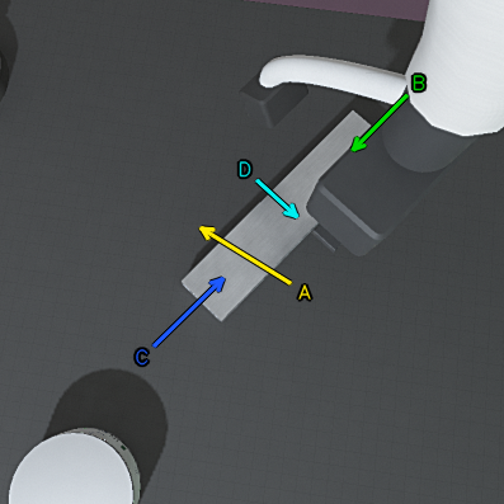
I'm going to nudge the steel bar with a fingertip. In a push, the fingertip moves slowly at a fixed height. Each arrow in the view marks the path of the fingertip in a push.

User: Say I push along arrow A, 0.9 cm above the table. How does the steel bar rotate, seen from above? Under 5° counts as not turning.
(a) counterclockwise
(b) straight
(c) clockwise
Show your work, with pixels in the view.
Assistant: The push goes from (289, 282) to (201, 228).
In the view, it goes mostly left.
The center of mass is at (288, 214).
The push's line passes below the center of mass.
Pushing left, below the center of mass, turns it clockwise.
Answer: c
